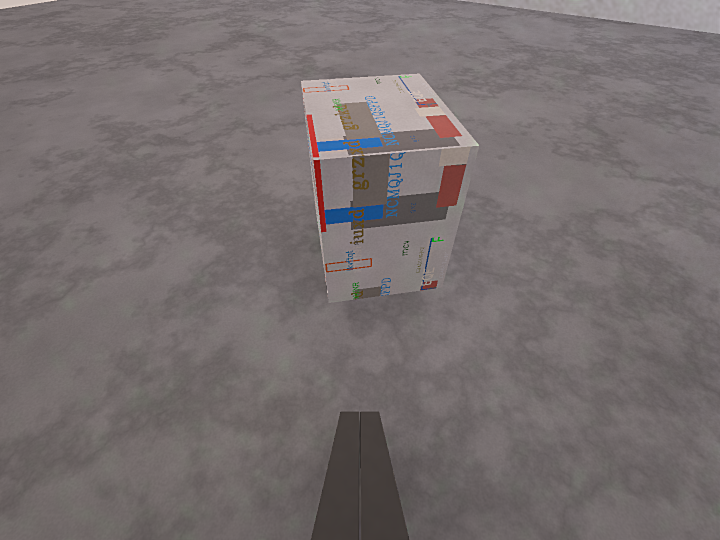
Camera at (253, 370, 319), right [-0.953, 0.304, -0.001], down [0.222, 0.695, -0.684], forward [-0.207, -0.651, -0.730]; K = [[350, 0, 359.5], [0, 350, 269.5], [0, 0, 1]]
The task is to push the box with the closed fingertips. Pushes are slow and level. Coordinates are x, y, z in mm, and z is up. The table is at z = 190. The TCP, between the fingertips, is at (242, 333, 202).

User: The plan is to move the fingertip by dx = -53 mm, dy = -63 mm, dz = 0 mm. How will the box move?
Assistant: It slides, and turns counterclockwise by about 10° (seen from above).

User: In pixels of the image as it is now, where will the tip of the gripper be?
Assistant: (426, 261)

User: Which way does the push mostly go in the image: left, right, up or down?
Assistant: up

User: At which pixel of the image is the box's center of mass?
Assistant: (374, 188)

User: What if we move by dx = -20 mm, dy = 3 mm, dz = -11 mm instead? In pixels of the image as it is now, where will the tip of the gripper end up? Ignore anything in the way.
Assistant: (417, 431)
